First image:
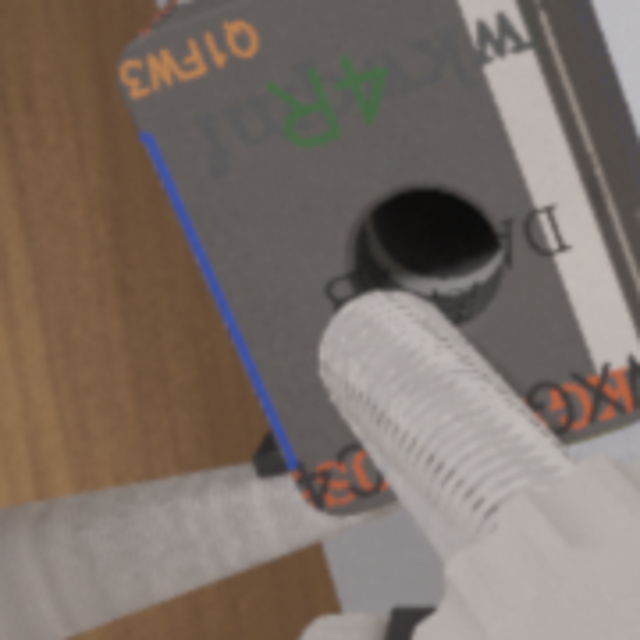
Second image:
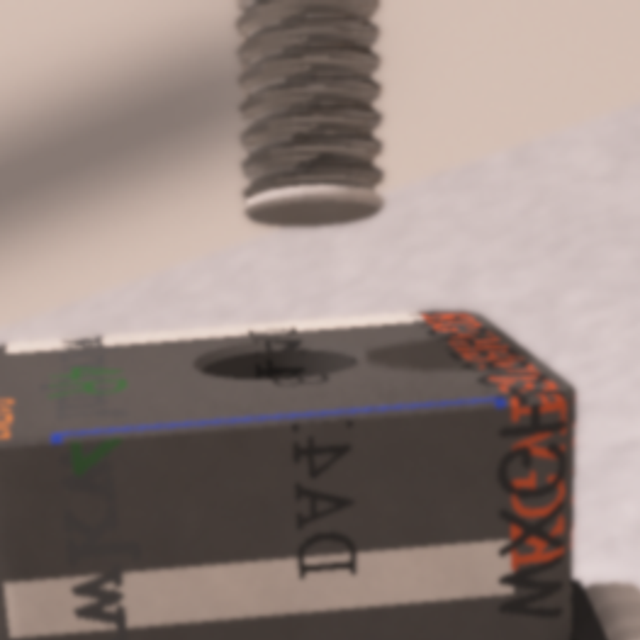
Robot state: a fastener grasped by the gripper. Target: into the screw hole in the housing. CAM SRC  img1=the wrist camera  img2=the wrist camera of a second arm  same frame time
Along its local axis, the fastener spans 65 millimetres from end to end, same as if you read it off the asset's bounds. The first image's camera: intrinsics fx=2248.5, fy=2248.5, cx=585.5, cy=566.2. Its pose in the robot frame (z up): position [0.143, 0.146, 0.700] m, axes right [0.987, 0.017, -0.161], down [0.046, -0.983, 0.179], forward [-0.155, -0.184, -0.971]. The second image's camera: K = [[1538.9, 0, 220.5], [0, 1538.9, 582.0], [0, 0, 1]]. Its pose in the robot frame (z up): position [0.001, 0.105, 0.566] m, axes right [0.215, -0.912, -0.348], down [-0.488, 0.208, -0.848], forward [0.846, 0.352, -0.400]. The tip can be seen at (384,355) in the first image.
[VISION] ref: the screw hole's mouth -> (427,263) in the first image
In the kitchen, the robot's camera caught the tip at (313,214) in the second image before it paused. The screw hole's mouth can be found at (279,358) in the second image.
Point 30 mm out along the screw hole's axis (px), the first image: (388,414)
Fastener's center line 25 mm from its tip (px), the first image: (474,467)
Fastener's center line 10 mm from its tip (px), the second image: (308,65)
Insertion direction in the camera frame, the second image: [0.06, 0.93, 0.36]
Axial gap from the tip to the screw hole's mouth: 10.5 mm
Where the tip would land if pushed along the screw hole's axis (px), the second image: (319,366)
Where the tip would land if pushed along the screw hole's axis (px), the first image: (398,306)
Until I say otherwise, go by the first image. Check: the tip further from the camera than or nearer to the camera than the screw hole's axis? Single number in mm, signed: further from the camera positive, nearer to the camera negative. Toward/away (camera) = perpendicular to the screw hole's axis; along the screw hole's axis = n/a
3.9
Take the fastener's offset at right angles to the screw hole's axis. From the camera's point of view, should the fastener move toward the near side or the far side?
Toward the near side.
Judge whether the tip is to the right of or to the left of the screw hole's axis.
Left
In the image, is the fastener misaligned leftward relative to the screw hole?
Yes
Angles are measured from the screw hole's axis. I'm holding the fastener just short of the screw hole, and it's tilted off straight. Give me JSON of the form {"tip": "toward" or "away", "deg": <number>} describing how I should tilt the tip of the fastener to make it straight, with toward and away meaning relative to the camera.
{"tip": "toward", "deg": 9}
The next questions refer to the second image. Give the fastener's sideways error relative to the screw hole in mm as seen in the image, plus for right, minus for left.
+2.8 mm
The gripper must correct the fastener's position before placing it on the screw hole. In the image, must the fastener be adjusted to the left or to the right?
To the left
